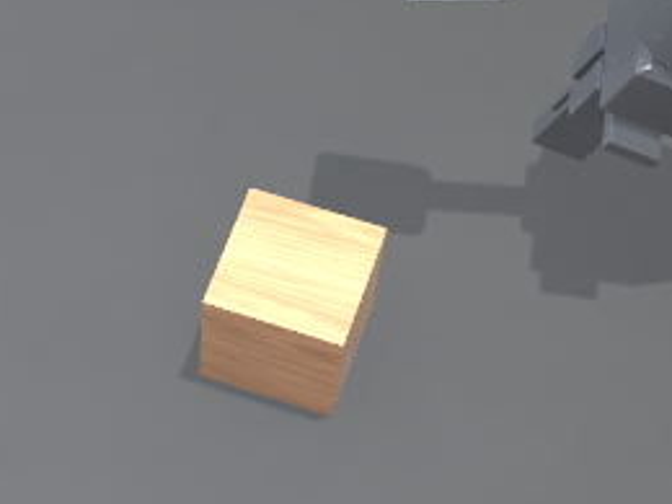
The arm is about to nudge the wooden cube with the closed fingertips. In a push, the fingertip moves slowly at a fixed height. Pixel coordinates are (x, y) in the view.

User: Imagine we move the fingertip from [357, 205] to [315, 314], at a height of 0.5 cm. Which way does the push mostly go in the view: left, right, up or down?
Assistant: down

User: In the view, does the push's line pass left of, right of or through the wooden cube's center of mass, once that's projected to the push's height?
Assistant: Right of it

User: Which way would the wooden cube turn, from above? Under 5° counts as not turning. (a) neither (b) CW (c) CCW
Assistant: b
